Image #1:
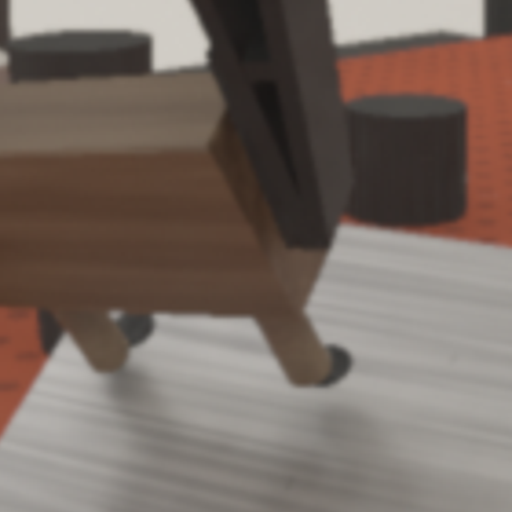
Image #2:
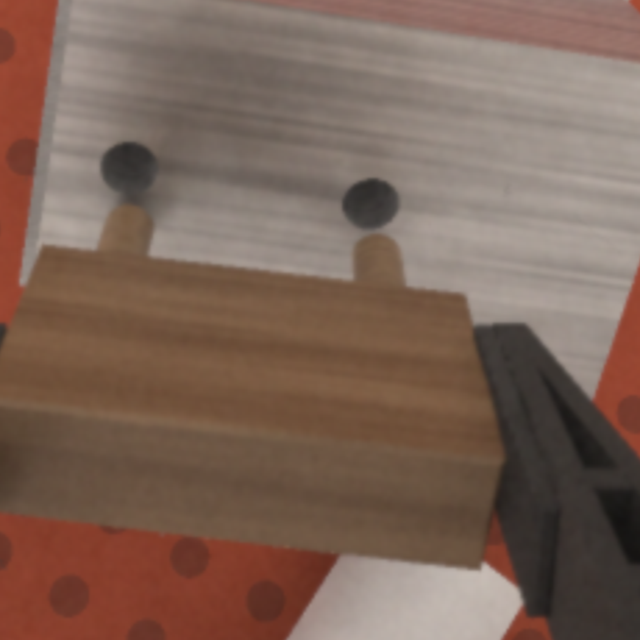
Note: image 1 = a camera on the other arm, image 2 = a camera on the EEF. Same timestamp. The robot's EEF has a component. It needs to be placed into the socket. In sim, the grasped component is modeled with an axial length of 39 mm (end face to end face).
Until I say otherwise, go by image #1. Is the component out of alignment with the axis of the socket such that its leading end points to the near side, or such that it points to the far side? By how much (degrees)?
3 degrees to the near side
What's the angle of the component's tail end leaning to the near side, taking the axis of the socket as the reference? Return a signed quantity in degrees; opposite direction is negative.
-3
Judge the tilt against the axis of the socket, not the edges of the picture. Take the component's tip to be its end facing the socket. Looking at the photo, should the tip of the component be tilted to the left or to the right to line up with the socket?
To the left.
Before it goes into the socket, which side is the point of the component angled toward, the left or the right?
It's angled toward the right.
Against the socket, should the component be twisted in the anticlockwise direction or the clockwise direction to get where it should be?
clockwise
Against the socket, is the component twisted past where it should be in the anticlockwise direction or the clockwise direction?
anticlockwise
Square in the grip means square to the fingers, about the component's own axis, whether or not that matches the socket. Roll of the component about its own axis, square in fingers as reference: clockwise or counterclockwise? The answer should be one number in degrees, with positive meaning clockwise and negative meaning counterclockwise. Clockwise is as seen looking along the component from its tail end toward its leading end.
6
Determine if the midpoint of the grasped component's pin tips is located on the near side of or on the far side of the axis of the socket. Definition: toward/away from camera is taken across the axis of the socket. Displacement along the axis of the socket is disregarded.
near side
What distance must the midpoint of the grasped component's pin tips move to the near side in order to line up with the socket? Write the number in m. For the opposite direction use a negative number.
-0.0040
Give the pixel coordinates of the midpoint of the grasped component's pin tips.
(207, 365)
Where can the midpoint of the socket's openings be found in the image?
(225, 346)
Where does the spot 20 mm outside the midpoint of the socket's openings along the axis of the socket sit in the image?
(169, 230)
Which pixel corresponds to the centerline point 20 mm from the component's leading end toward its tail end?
(135, 245)
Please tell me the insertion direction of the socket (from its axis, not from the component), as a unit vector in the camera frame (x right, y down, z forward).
[0.36, 0.65, 0.67]
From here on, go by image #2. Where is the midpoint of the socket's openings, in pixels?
(251, 186)
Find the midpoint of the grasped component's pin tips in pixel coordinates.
(252, 238)
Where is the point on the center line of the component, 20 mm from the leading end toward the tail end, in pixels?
(245, 346)
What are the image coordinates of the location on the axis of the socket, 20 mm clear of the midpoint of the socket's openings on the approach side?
(261, 286)
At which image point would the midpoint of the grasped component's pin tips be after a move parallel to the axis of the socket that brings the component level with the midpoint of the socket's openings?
(251, 226)
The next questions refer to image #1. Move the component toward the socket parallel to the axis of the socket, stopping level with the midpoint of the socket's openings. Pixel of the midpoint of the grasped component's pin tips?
(214, 380)
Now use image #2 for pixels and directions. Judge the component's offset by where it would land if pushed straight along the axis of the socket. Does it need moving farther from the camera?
No.
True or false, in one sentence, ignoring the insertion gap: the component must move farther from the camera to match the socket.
False, it must not move farther from the camera.
